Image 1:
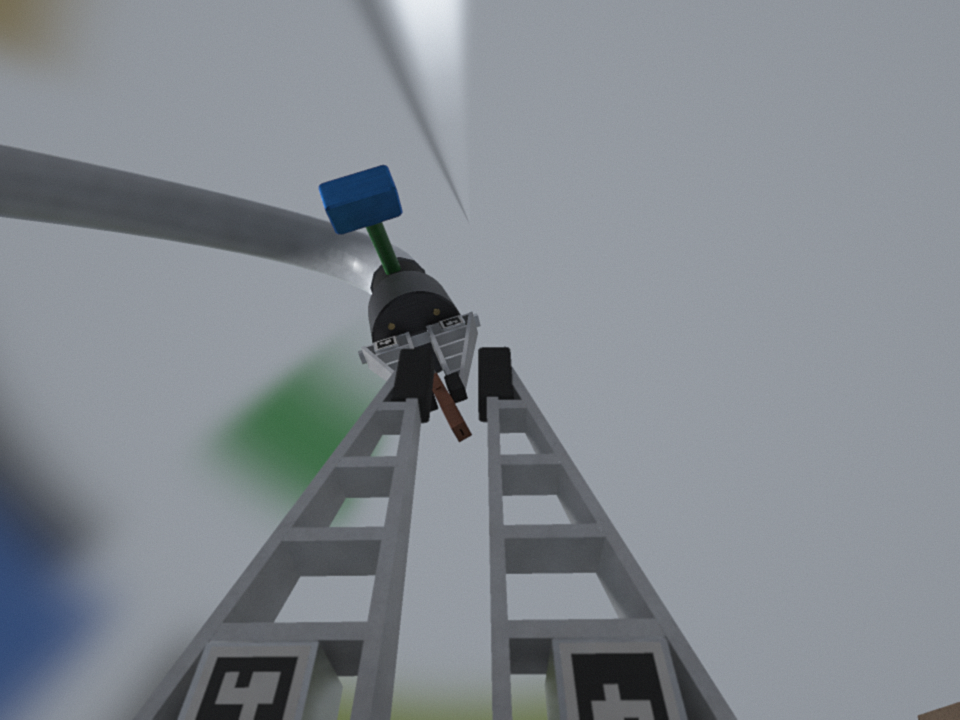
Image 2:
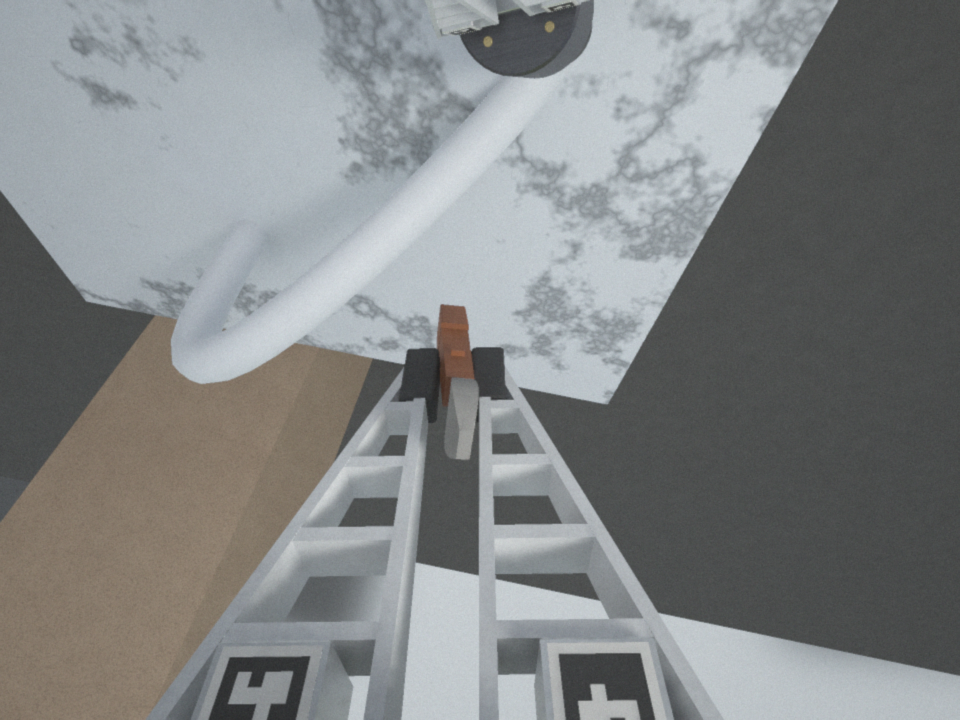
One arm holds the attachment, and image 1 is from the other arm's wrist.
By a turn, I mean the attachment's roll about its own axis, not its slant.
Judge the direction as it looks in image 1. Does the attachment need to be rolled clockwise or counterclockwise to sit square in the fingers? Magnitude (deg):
Clockwise, 9°
